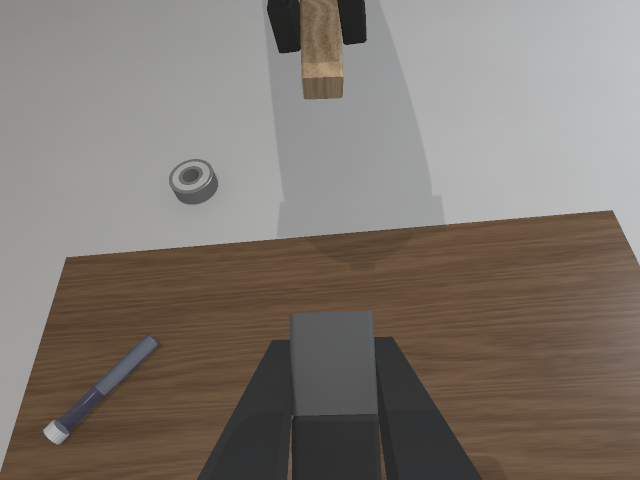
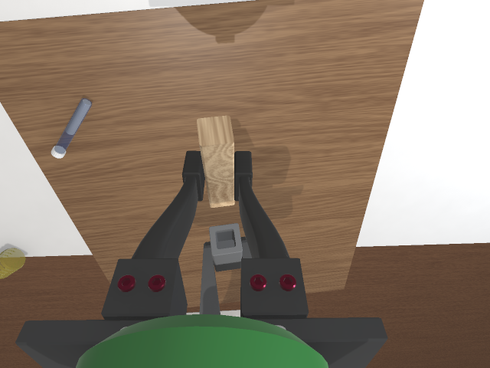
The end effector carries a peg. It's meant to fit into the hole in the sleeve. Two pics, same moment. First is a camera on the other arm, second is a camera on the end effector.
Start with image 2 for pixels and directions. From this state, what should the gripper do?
It's lined up and straight, so guide it straight in.
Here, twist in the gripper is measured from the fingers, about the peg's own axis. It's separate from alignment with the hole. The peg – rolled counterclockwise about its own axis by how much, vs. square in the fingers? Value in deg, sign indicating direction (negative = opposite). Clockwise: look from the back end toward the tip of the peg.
+8.2
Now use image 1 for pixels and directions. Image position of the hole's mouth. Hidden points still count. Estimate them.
[331, 313]
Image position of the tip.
[322, 88]
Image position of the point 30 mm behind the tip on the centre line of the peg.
[319, 3]
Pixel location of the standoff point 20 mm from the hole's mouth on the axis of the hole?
[328, 242]
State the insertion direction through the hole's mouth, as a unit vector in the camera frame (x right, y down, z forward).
[0.03, 0.98, -0.21]
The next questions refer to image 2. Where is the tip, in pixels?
[221, 195]
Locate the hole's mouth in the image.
[225, 238]
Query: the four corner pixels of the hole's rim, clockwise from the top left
[214, 231], [233, 228], [236, 246], [217, 249]
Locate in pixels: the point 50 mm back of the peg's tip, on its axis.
[215, 135]
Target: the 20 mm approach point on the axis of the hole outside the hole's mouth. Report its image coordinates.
[224, 228]
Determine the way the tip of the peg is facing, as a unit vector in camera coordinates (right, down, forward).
[-0.02, 0.47, 0.88]
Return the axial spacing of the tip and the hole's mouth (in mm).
68.3 mm
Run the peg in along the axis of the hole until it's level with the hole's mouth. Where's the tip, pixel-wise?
[225, 238]
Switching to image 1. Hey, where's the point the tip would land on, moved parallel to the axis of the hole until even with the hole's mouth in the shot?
[330, 313]
